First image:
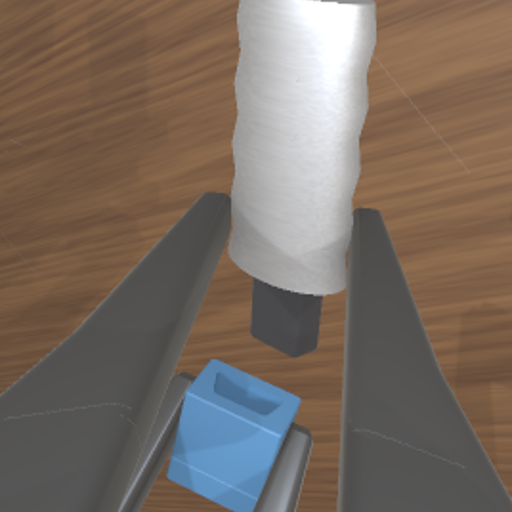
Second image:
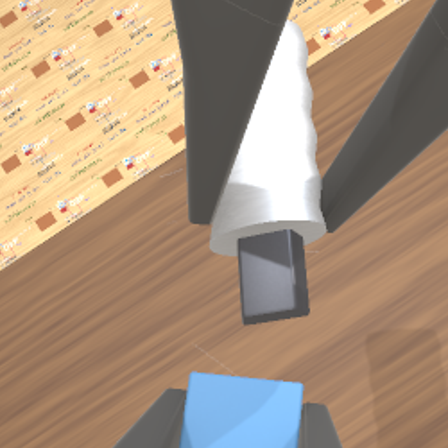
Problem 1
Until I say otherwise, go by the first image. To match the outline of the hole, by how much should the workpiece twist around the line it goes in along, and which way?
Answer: Anticlockwise, 16°.
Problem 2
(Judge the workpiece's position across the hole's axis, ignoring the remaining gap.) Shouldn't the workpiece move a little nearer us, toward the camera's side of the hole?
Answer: Yes
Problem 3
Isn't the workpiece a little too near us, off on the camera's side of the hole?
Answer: No
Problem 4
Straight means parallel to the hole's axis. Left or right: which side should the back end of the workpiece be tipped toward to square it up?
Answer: Right
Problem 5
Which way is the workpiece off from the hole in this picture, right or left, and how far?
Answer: Right, 4.2 mm
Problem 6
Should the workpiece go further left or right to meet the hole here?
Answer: left
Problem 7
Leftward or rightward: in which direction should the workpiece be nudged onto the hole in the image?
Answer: Leftward
